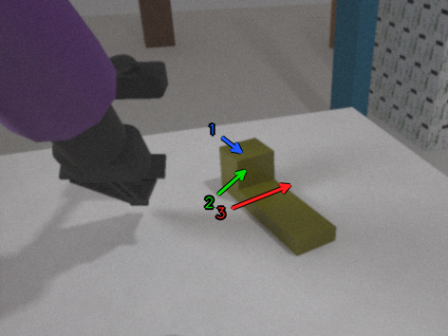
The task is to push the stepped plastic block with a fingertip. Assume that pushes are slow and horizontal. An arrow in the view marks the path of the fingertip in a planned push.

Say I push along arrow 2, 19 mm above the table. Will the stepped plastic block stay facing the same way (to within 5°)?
No
